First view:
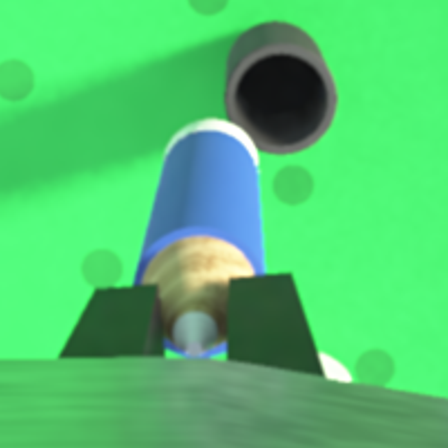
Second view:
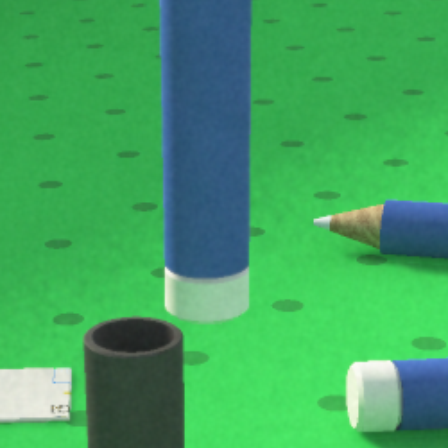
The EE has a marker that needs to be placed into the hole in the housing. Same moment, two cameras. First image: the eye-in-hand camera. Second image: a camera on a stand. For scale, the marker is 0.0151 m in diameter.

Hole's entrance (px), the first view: (281, 99)
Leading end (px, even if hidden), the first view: (210, 165)
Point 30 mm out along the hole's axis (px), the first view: (287, 132)
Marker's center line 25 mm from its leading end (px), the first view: (207, 199)
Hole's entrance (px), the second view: (133, 335)
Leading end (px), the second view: (207, 310)
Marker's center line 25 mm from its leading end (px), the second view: (206, 178)
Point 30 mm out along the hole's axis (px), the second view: (129, 183)
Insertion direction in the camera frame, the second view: [0.07, 0.91, 0.42]
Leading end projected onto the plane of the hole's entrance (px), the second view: (207, 347)
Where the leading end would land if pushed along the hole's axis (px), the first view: (211, 156)
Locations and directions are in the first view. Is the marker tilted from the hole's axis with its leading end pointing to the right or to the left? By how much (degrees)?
0°
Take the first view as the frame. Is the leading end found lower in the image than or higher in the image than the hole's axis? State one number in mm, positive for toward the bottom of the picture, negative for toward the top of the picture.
9.3
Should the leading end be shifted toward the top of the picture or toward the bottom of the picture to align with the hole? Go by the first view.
Up
